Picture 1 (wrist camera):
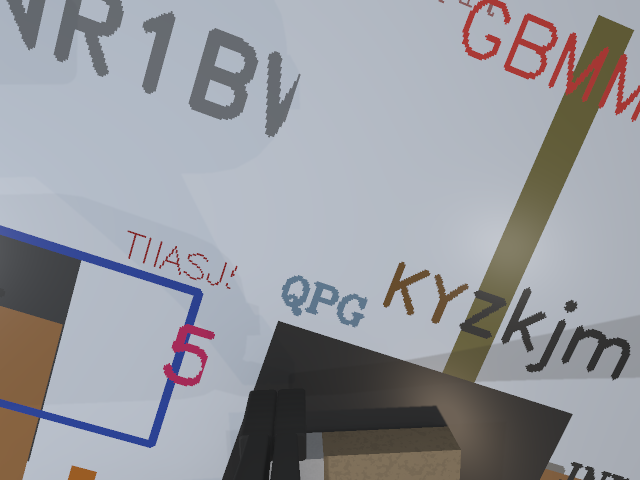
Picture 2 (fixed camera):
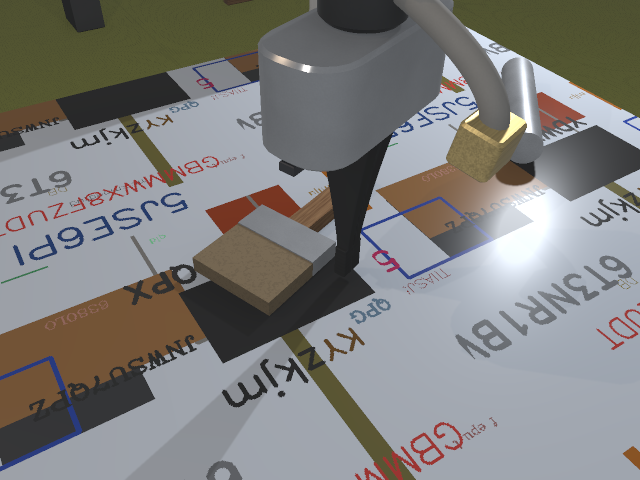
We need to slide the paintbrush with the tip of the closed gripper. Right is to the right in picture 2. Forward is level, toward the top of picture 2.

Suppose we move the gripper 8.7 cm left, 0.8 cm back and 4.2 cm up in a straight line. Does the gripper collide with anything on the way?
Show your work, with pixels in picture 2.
Path of the gripper's tip: (346, 267) to (208, 226)
Height above the table: 0.8 cm to 4.9 cm
Nothing is in the way.
Answer: No
